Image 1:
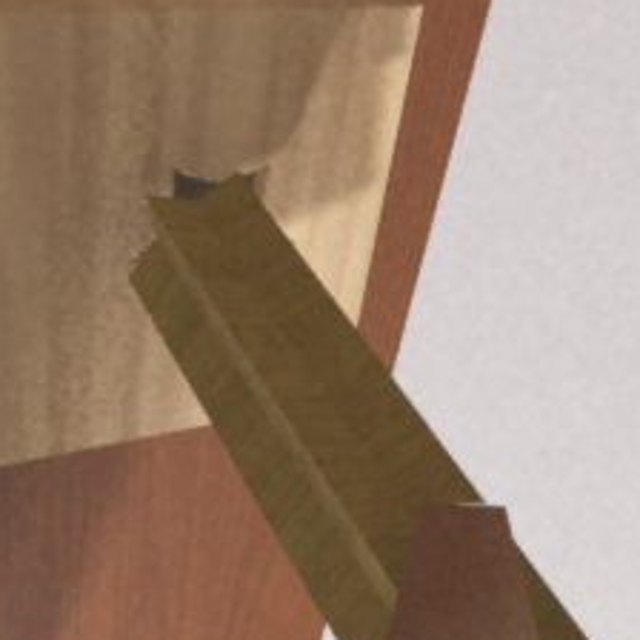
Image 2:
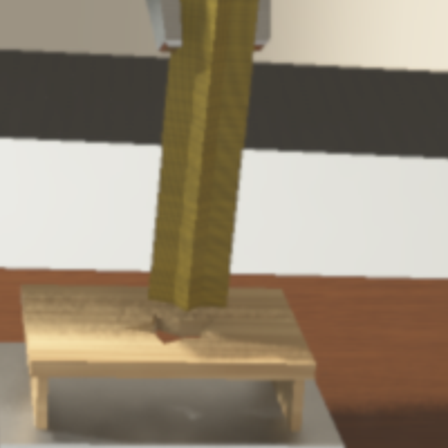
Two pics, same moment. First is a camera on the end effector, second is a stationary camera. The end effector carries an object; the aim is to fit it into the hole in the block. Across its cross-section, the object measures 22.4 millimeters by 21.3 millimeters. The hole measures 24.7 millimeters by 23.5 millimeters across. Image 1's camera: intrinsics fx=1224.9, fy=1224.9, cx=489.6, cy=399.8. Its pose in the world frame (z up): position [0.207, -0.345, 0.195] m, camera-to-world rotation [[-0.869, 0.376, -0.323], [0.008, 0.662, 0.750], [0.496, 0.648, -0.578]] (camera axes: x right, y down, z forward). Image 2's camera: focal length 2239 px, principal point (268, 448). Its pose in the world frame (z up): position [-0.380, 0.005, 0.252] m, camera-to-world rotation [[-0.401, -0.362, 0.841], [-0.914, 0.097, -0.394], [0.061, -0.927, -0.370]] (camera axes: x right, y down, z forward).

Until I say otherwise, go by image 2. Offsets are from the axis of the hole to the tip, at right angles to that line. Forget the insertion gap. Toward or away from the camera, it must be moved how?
Toward the camera

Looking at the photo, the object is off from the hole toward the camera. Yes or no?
No

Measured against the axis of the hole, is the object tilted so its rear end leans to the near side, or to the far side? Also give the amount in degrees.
Far side, 1°

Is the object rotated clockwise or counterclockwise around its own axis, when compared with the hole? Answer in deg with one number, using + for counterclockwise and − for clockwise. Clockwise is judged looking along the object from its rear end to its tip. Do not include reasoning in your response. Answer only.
10

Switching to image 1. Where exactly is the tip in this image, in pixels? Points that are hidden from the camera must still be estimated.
(199, 237)

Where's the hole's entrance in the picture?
(219, 228)

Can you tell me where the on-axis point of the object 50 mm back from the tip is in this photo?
(346, 458)

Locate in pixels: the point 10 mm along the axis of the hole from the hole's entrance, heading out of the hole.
(244, 266)

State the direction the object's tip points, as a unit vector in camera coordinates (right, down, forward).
[-0.50, -0.61, 0.61]

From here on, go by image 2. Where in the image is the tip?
(187, 299)

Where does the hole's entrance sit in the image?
(175, 328)

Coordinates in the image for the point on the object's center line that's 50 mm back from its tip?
(204, 126)

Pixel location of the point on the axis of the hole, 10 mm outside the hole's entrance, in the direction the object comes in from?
(177, 294)

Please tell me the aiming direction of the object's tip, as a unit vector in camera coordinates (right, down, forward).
[-0.11, 0.93, 0.35]

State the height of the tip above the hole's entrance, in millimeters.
6.6 mm

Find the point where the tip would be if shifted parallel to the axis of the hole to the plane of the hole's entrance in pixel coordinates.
(186, 321)

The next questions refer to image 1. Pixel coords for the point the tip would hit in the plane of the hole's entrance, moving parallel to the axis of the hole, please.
(183, 212)
